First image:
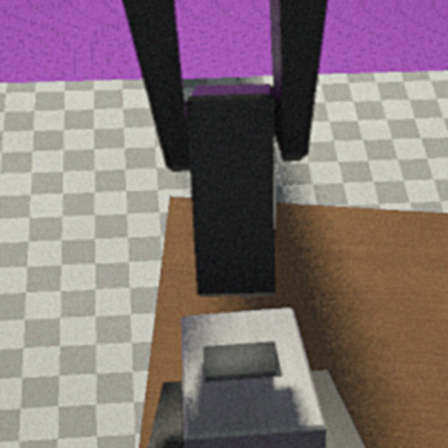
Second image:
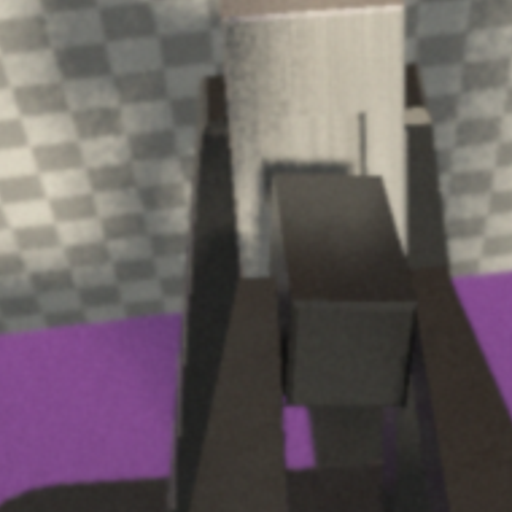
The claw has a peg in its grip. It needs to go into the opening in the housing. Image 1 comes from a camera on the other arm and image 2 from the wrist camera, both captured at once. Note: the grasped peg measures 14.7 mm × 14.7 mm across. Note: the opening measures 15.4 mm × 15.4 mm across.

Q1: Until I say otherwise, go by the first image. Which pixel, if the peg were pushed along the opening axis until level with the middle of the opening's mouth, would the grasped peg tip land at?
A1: (241, 360)

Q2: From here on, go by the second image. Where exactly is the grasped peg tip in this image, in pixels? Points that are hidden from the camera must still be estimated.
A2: (323, 220)

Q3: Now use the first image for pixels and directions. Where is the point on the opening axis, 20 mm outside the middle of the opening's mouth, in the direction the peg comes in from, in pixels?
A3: (236, 268)

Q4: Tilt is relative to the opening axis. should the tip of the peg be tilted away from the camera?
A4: yes

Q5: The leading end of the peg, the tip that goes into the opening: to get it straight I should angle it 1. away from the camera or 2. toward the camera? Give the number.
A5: 1

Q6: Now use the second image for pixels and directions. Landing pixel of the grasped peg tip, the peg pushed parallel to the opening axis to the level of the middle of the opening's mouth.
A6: (315, 160)

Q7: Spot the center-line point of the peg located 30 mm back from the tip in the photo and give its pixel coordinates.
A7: (346, 334)

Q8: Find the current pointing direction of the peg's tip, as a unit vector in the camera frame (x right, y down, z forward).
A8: [-0.06, -0.51, 0.86]

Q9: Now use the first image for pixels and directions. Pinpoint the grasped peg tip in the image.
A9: (238, 284)

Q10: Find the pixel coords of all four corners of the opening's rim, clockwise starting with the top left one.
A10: (202, 346), (274, 340), (283, 376), (204, 382)

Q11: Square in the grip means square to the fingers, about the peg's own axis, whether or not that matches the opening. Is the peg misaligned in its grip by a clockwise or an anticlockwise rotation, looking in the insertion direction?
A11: Clockwise

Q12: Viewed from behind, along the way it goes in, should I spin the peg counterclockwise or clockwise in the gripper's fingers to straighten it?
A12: counterclockwise

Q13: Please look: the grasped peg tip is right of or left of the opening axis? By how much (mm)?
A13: 0 mm

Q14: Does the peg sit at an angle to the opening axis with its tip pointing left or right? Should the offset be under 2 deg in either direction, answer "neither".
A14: neither

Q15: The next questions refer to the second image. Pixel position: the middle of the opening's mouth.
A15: (314, 162)

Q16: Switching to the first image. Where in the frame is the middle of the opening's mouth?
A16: (241, 360)

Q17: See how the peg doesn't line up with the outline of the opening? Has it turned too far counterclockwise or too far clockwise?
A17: clockwise

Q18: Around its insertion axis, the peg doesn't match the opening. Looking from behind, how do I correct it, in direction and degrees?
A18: Counter-clockwise by 6°

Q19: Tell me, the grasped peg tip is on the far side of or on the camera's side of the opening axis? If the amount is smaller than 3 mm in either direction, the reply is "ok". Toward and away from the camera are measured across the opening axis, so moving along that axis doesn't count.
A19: ok

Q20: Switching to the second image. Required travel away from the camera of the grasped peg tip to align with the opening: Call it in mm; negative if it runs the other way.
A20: 0

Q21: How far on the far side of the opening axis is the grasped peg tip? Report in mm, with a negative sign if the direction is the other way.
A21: 0
